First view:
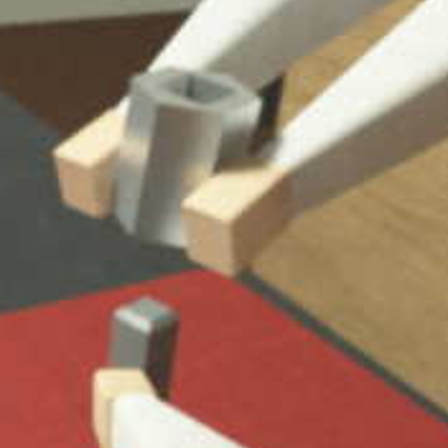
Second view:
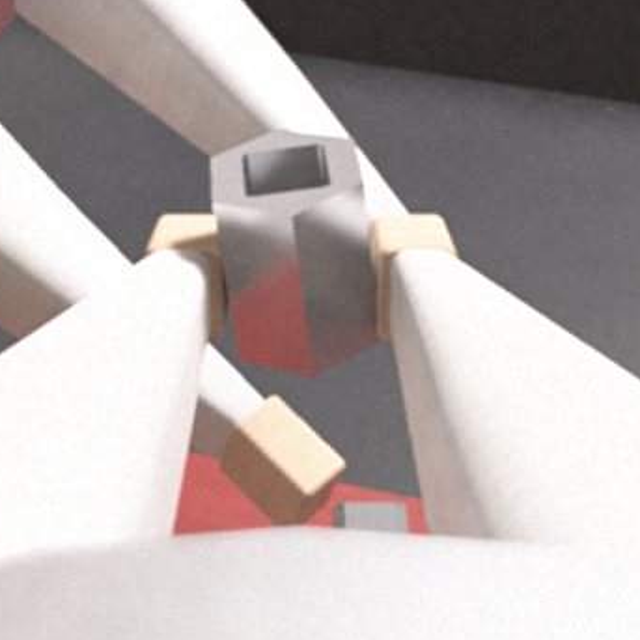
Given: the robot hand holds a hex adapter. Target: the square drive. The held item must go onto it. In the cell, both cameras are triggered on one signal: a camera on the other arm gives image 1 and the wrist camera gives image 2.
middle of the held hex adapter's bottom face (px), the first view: [166, 219]
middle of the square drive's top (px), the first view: [147, 309]
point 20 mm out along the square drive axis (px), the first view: [158, 215]
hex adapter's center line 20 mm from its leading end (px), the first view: [191, 107]
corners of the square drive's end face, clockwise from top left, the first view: [119, 308], [145, 295], [176, 310], [150, 324]
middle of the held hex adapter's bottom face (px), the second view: [306, 327]
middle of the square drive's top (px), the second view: [371, 523]
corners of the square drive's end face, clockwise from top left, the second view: [339, 500], [399, 500], [404, 547], [341, 547]
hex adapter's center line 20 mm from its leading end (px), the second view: [288, 192]
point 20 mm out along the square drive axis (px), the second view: [375, 404]
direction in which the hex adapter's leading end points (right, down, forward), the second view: [0.11, 0.88, 0.47]
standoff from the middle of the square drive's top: 24.8 mm
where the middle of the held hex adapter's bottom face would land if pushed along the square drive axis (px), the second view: [306, 473]
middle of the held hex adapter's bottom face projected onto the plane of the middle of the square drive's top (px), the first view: [151, 342]
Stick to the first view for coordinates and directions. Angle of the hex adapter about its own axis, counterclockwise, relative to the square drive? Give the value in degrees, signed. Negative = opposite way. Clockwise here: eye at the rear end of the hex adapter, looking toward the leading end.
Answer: 4.7
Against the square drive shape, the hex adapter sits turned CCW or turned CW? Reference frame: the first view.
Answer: CCW
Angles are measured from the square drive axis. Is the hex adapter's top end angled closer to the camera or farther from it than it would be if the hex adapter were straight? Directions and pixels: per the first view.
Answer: It's angled closer to the camera.
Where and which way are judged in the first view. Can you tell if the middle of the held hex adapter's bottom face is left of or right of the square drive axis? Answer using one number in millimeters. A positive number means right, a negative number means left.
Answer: 1.5
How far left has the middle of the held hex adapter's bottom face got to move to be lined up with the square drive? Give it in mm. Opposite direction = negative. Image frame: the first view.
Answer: 1.5
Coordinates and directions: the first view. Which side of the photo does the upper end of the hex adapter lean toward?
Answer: The right.
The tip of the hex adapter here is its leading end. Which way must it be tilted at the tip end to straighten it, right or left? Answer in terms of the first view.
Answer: right
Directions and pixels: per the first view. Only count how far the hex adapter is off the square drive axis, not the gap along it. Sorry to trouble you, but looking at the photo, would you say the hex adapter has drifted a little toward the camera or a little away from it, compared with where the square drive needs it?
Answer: toward
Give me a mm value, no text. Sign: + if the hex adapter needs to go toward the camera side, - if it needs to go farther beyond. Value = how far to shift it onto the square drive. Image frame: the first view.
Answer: -11.9
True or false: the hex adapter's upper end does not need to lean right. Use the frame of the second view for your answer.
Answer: false
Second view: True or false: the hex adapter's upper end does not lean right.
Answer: true
